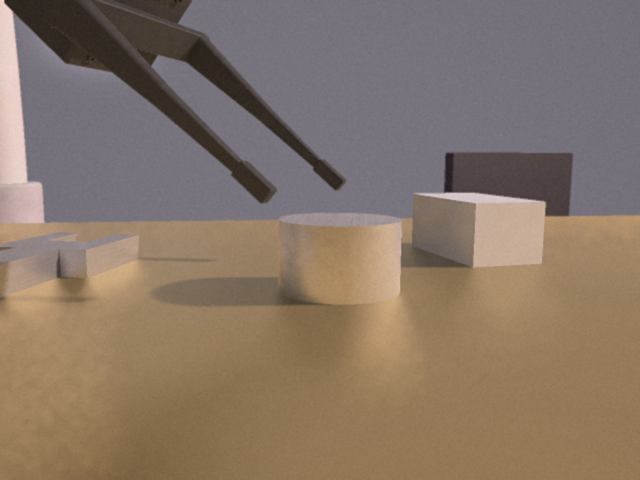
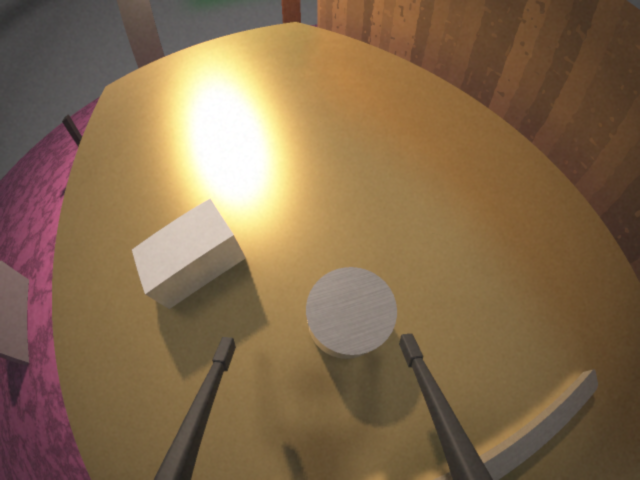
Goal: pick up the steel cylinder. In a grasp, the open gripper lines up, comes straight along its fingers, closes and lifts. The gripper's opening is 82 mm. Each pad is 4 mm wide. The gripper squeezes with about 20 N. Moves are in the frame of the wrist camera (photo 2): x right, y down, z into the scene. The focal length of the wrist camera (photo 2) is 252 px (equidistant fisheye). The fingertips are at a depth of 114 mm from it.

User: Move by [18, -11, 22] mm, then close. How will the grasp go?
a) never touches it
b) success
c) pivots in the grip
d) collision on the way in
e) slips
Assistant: b
